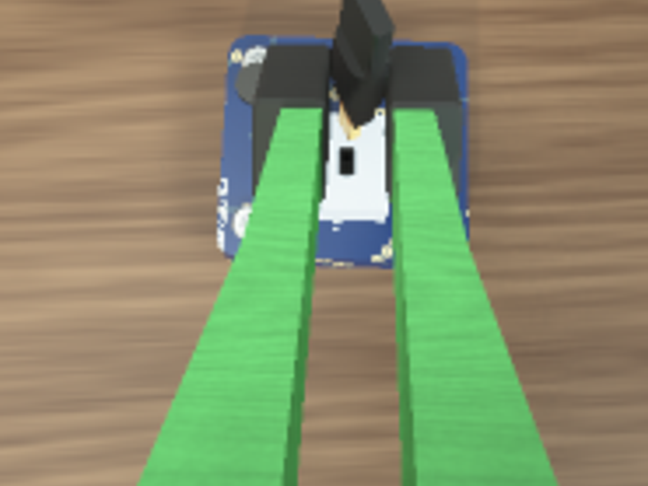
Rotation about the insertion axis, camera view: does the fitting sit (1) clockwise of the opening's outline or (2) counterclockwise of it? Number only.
2
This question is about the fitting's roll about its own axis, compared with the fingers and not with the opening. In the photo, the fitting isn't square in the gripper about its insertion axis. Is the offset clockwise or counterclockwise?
Counterclockwise
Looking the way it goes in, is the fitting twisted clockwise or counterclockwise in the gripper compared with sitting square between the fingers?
It's twisted counterclockwise in the gripper.
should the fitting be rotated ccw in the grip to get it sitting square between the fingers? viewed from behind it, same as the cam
no
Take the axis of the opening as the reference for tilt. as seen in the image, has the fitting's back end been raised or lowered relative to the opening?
it's been raised.
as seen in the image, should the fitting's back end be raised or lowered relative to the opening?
it should be lowered.
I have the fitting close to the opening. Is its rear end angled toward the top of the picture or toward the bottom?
Top
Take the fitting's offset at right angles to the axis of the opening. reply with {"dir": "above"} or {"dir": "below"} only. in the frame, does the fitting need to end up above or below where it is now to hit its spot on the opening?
{"dir": "below"}
